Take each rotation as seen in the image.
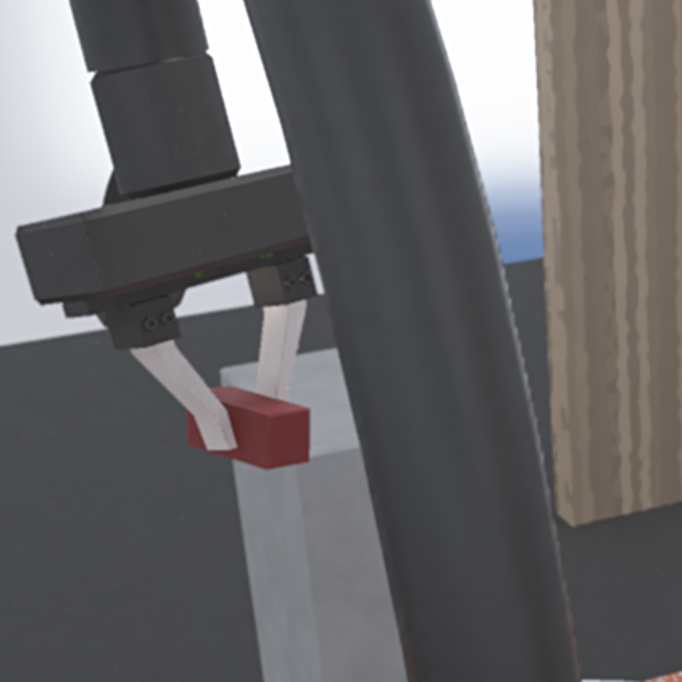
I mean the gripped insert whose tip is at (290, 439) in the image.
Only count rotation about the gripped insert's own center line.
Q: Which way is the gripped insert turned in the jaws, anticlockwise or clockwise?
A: Clockwise
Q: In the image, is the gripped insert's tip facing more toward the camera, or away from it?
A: Toward
